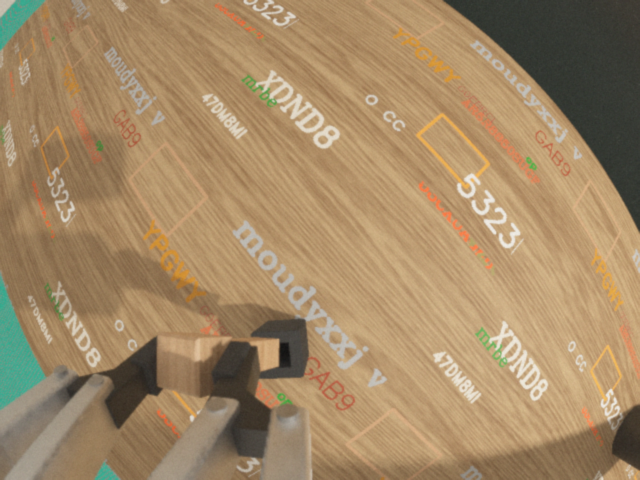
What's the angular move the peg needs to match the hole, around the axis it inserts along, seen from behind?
4 degrees counterclockwise
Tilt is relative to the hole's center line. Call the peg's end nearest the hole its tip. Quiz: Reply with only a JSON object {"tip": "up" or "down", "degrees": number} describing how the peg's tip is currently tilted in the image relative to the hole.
{"tip": "down", "degrees": 9}
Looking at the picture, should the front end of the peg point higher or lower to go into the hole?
higher
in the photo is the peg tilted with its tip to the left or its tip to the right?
right
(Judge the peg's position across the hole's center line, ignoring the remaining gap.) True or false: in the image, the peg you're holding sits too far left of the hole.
True
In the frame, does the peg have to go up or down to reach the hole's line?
It has to go down in the frame.
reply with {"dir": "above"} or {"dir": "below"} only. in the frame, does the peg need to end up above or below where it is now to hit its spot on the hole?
{"dir": "below"}
